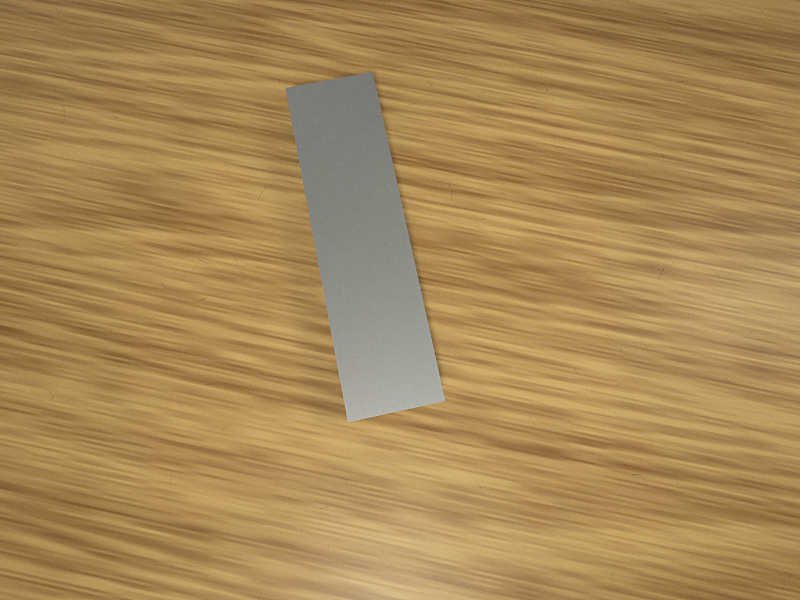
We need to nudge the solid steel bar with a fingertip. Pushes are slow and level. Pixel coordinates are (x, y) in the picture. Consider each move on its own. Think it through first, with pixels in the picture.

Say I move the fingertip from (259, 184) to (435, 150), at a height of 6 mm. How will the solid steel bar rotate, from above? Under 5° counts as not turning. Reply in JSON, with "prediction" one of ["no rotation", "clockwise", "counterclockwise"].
Center of mass: (362, 241)
Looking along the push, its line passes 34 mm left of the center of mass.
Pushing on the left turns it clockwise.
Answer: {"prediction": "clockwise"}

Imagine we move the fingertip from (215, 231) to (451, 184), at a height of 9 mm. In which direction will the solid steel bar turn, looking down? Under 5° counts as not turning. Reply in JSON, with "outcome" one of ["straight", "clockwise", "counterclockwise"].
Center of mass: (362, 241)
Looking along the push, its line passes 16 mm left of the center of mass.
Pushing on the left turns it clockwise.
Answer: {"outcome": "clockwise"}
